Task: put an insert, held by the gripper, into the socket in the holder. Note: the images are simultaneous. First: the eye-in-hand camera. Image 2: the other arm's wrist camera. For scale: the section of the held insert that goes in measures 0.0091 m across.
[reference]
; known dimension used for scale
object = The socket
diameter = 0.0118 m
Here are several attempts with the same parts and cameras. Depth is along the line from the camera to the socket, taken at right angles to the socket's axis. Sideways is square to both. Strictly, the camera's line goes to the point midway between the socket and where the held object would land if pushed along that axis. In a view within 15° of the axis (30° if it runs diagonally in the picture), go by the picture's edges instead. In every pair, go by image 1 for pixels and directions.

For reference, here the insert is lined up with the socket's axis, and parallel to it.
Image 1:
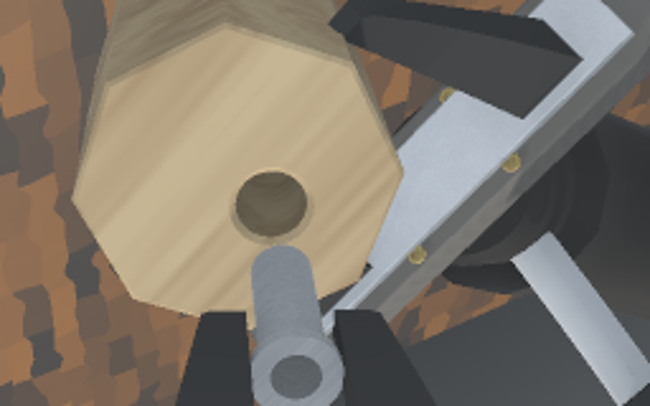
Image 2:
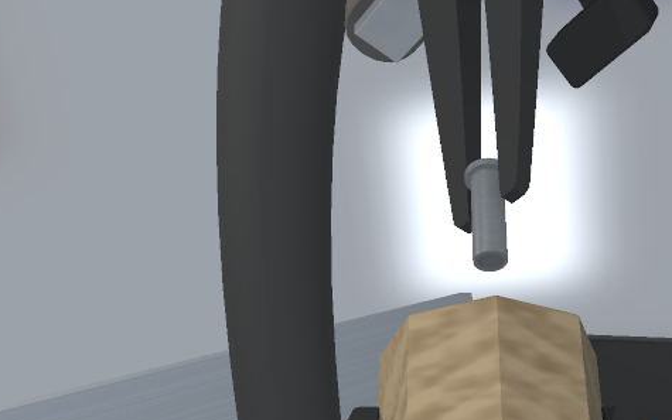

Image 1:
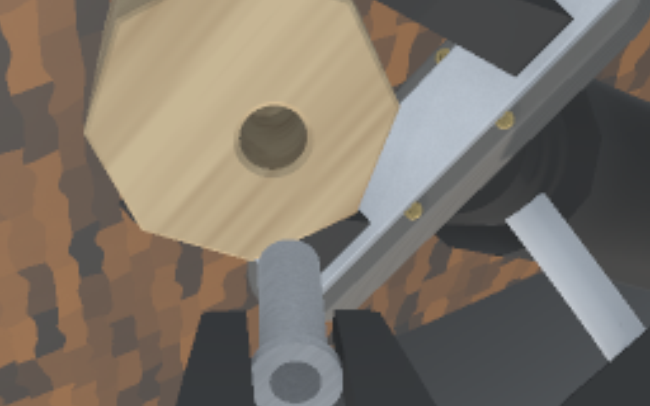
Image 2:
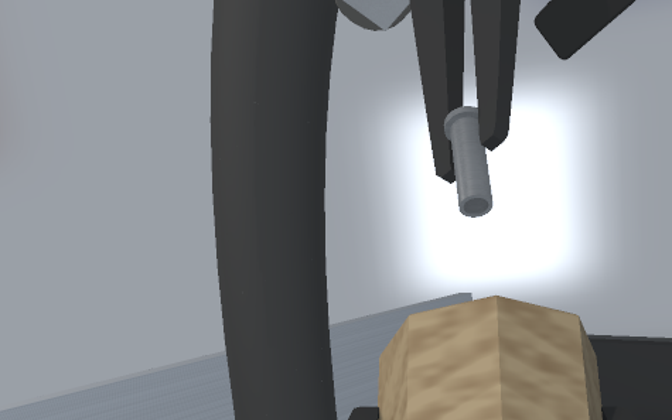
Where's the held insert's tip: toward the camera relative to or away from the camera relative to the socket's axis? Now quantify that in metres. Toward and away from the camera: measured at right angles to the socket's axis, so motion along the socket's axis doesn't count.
Away, 0.0044 m
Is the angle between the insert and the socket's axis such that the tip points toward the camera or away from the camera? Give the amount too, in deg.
Toward, 3 deg

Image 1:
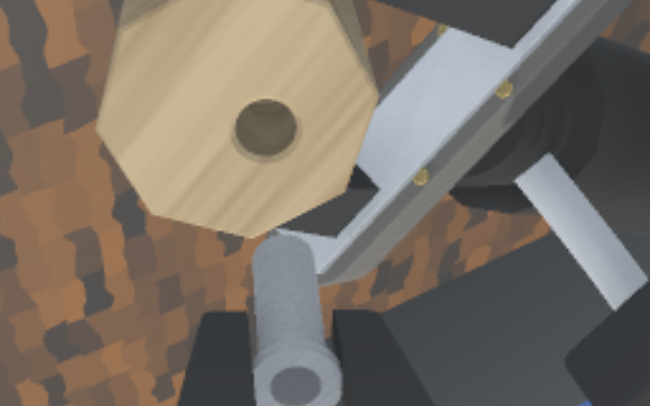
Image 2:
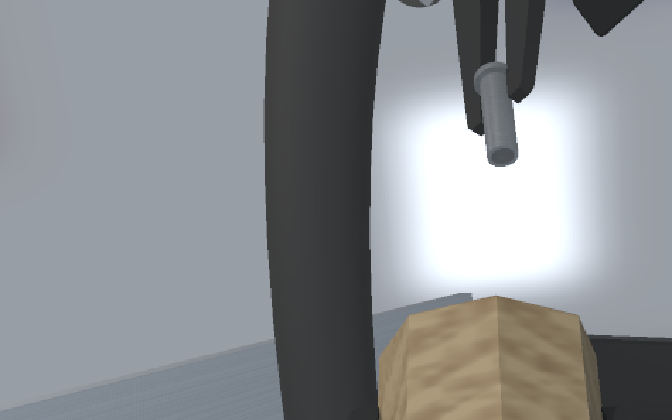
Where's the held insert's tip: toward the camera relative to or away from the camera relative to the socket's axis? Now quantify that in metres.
Toward, 0.0059 m
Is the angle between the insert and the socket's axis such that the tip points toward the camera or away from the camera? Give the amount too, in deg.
Toward, 5 deg

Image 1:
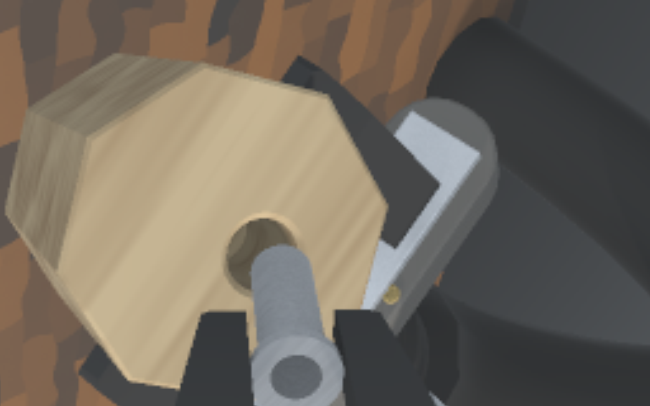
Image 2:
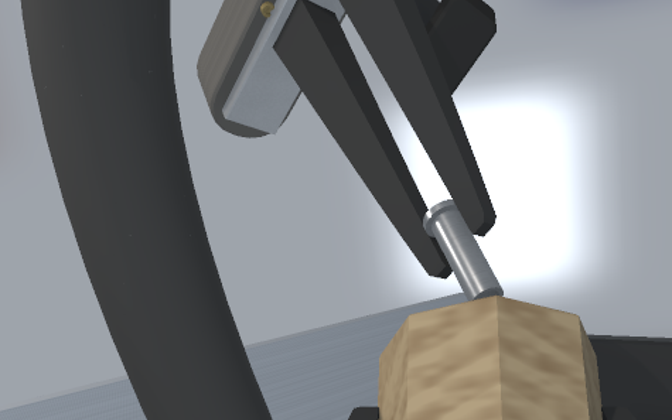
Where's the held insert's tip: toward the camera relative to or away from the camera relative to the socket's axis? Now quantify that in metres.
Toward, 0.0013 m
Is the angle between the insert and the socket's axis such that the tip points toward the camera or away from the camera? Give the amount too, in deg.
Away, 4 deg
